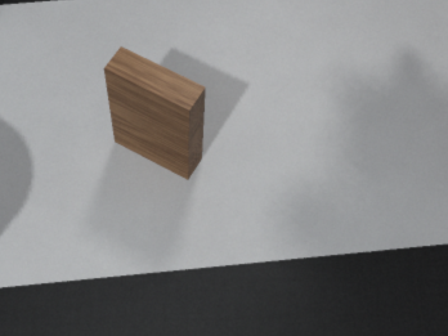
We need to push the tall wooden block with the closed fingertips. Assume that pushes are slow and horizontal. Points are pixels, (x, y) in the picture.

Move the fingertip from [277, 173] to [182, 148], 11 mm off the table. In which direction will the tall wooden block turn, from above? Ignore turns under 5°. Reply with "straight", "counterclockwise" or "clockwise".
straight
